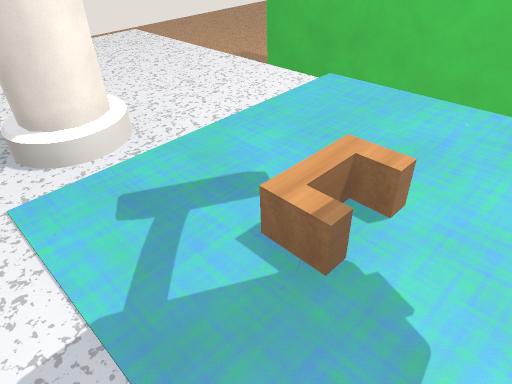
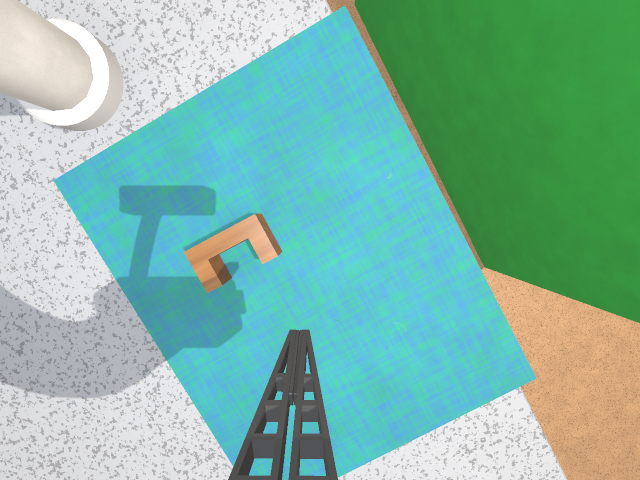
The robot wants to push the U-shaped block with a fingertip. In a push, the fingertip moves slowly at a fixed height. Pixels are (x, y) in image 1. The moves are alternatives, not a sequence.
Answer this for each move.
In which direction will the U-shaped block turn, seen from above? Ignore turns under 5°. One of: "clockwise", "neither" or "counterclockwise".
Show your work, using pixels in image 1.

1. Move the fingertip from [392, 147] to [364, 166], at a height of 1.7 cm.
Center of mass: [331, 192]
The line of the push goes through the center of mass.
That leaves almost no lever to turn it.
Answer: neither

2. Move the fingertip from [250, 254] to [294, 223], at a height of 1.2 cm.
Center of mass: [331, 192]
The line of the push goes through the center of mass.
That leaves almost no lever to turn it.
Answer: neither

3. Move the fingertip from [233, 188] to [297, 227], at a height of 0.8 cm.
Center of mass: [331, 192]
Looking along the push, its line passes 2.7 cm right of the center of mass.
Pushing on the right turns it counterclockwise.
Answer: counterclockwise

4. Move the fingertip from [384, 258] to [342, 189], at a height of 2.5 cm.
Center of mass: [331, 192]
Looking along the push, its line passes 0.1 cm right of the center of mass.
That leaves almost no lever to turn it.
Answer: neither

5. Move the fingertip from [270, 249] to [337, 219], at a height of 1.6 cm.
Center of mass: [331, 192]
Looking along the push, its line passes 1.9 cm right of the center of mass.
Pushing on the right turns it counterclockwise.
Answer: counterclockwise
